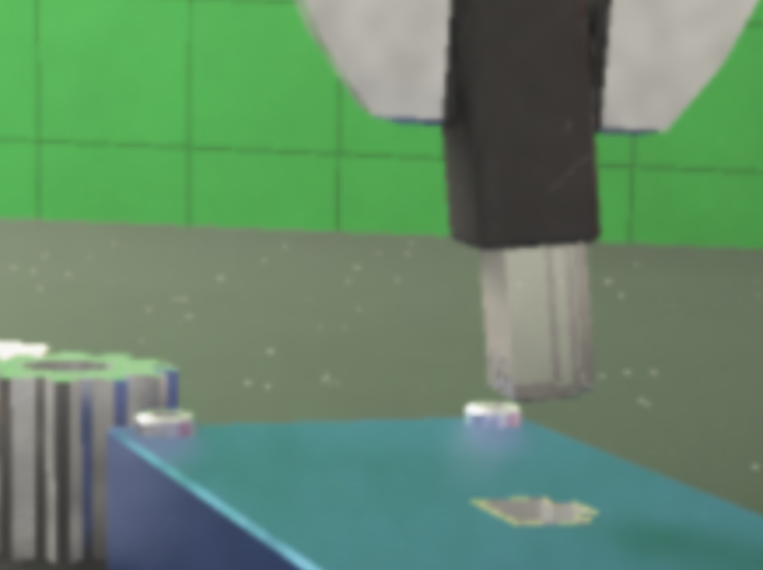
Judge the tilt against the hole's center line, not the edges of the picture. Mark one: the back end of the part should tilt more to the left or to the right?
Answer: right
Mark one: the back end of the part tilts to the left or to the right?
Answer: left
